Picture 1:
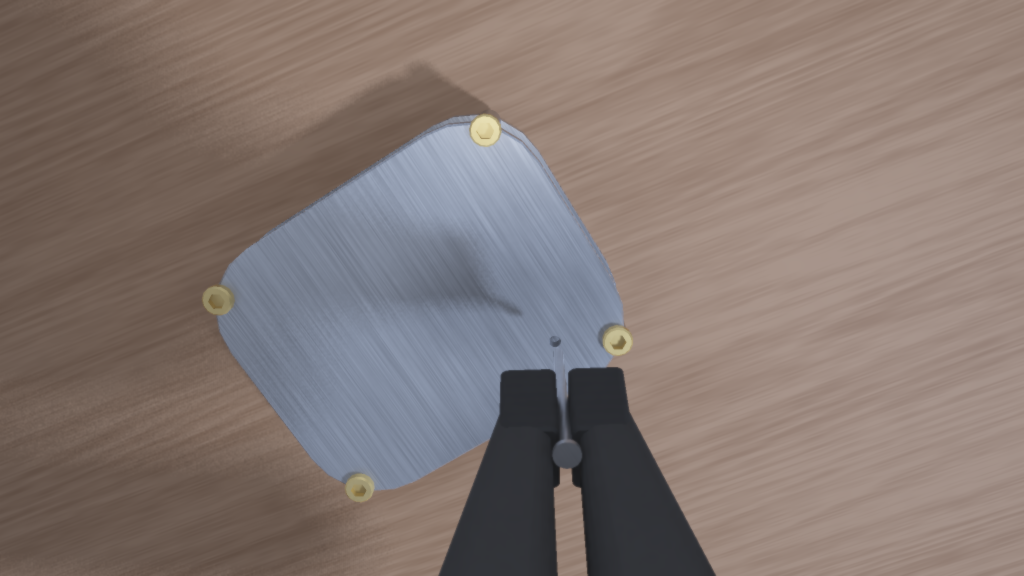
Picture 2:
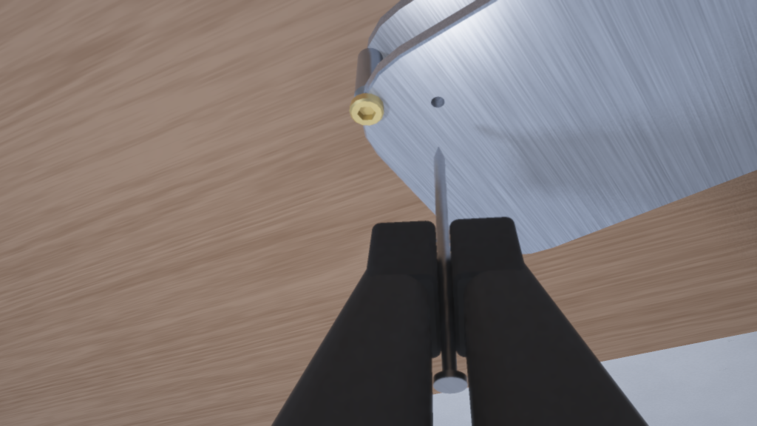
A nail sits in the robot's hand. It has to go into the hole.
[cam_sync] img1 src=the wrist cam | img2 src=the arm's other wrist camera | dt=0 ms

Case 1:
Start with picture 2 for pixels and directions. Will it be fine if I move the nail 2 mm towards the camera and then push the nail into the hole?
Yes. It's already straight, so go ahead.
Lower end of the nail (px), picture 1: (557, 347)
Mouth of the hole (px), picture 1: (554, 341)
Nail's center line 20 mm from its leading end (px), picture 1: (561, 388)
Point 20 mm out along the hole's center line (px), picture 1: (558, 379)
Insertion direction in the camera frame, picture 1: [0.02, -0.28, 0.96]
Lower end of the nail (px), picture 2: (438, 147)
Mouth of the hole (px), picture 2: (437, 102)
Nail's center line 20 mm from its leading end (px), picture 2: (442, 235)
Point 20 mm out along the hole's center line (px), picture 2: (441, 180)
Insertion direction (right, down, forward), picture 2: [0.03, -0.73, 0.68]
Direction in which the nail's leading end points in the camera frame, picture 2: [0.03, -0.73, 0.68]
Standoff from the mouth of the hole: 10 mm
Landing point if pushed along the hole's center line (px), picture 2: (436, 112)
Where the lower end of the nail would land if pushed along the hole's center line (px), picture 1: (556, 331)
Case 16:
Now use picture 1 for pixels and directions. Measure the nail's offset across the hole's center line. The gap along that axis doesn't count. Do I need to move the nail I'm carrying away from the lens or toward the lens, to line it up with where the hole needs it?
I need to move it away from the lens.
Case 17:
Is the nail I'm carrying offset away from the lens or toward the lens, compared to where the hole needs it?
It's offset toward the lens.
